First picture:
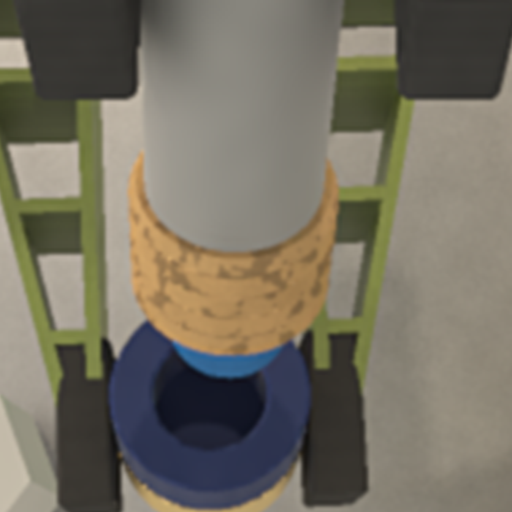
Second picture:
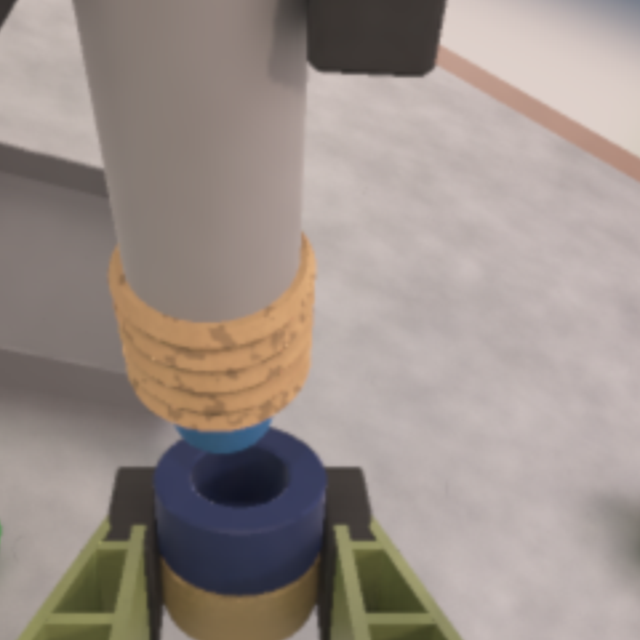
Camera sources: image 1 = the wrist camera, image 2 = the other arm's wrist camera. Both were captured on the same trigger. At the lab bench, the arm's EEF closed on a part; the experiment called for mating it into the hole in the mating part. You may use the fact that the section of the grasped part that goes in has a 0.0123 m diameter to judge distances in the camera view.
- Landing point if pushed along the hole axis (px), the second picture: (223, 489)
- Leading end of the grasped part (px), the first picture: (228, 331)
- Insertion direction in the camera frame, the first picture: [-0.03, 0.29, 0.96]
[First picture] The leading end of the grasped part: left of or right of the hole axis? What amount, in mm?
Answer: Right, 1.9 mm
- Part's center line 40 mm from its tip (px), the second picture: (201, 125)
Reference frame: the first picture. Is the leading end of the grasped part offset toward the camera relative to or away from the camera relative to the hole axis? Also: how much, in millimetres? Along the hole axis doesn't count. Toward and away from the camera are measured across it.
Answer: Away, 3.6 mm
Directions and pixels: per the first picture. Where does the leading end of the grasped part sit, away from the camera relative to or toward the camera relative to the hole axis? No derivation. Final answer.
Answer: Away
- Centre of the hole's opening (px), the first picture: (210, 392)
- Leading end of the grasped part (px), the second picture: (222, 413)
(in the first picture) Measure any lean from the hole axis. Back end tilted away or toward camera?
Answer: away
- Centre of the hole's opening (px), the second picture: (240, 472)
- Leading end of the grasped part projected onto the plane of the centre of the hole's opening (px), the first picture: (227, 362)
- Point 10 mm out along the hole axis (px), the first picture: (210, 369)
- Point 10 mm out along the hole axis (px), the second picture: (240, 411)
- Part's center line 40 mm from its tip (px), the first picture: (238, 76)
